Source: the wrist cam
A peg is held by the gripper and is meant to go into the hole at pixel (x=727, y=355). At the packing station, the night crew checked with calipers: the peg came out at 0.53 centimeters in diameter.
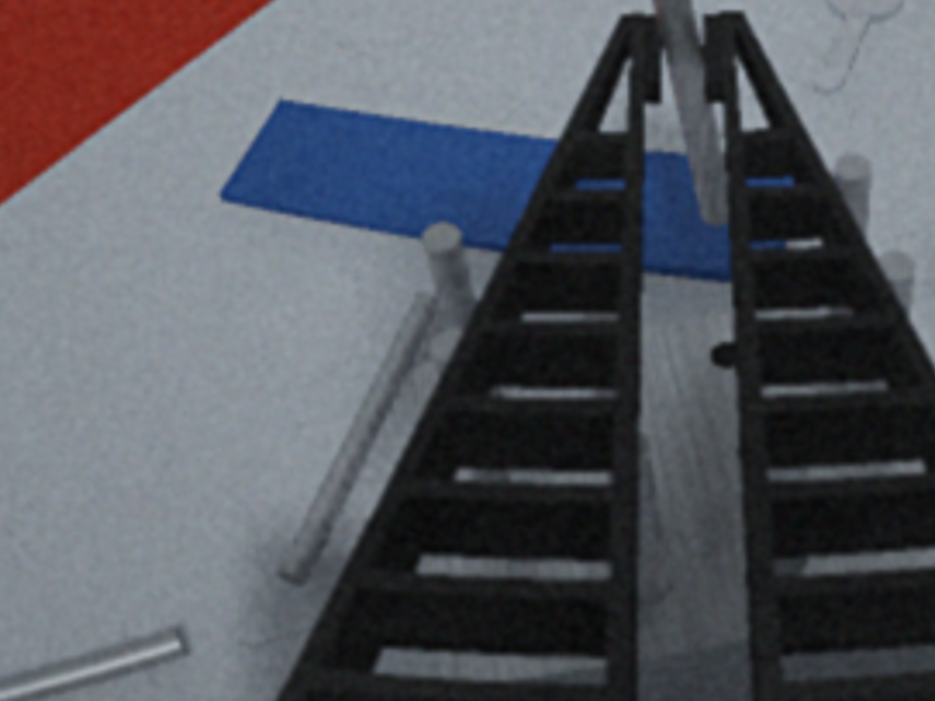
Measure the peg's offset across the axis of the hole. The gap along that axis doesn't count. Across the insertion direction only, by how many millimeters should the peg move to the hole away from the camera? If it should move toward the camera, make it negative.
-11.7 mm

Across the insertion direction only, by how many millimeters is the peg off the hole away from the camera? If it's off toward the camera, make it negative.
+11.7 mm

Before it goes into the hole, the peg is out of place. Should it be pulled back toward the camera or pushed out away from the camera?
Pulled back

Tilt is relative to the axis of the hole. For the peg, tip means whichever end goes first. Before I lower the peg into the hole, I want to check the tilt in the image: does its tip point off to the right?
Yes

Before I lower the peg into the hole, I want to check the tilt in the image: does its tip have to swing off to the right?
No
